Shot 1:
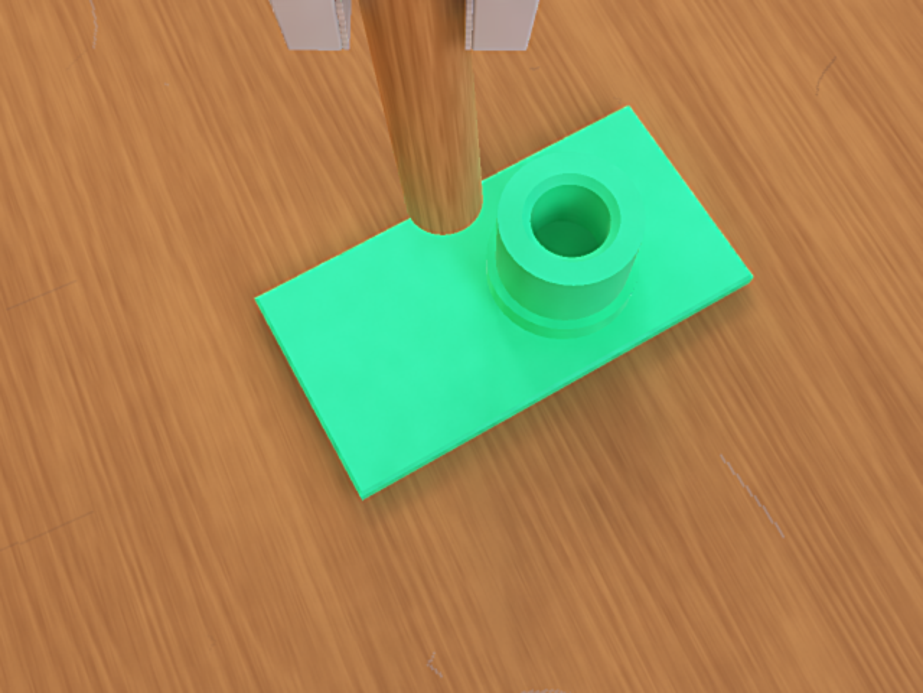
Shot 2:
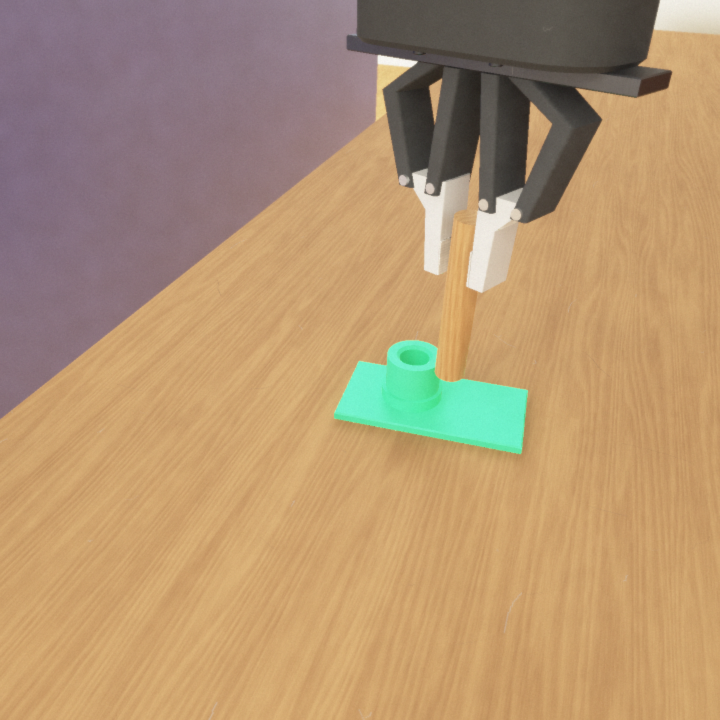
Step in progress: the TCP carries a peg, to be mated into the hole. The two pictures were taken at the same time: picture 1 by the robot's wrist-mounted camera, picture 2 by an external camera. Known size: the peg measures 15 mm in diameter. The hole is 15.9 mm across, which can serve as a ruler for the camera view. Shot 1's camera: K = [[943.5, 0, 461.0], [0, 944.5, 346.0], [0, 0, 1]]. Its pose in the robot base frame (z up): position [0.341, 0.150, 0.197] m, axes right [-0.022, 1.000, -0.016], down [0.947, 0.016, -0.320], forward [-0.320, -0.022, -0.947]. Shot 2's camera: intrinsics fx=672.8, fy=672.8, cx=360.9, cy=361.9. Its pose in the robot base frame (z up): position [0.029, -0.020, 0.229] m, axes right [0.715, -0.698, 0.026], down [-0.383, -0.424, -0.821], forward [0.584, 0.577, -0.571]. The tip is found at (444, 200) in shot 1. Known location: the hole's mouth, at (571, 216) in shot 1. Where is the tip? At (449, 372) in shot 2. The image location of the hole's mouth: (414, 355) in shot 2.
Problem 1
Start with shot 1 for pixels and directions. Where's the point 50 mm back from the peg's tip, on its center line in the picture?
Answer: (417, 26)

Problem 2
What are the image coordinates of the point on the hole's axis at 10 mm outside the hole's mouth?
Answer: (576, 192)

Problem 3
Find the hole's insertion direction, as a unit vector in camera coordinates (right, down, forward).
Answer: [0.02, 0.32, 0.95]

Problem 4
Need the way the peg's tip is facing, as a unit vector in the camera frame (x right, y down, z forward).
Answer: [0.06, 0.36, 0.93]

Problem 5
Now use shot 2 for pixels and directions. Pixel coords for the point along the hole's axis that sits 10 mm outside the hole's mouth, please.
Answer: (416, 339)

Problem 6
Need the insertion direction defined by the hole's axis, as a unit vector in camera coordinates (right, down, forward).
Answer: [-0.03, 0.82, 0.57]

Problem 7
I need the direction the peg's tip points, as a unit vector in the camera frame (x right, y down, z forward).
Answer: [-0.03, 0.79, 0.62]

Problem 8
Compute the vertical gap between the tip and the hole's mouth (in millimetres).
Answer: 3 mm

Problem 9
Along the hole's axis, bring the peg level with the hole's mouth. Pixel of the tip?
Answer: (449, 376)

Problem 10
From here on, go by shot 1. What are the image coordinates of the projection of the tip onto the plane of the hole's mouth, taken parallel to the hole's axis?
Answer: (444, 207)

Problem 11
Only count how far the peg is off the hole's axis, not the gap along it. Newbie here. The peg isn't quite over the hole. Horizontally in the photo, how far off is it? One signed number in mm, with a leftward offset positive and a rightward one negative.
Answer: +25 mm

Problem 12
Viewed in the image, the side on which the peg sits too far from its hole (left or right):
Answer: Left

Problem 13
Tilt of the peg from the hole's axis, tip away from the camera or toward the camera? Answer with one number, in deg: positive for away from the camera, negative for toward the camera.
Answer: -2

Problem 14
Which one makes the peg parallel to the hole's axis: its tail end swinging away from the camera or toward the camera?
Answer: toward

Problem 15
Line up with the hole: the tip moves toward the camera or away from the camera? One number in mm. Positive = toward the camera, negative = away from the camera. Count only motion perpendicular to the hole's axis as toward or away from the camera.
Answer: 0

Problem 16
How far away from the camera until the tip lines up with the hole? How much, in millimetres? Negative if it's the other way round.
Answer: 0

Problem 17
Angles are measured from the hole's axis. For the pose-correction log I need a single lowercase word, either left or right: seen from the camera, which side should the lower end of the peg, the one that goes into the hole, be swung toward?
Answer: left

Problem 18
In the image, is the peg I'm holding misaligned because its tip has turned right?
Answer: Yes

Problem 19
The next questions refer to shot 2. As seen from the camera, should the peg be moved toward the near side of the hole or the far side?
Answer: far

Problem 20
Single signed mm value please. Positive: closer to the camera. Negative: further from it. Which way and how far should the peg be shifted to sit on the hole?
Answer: -16
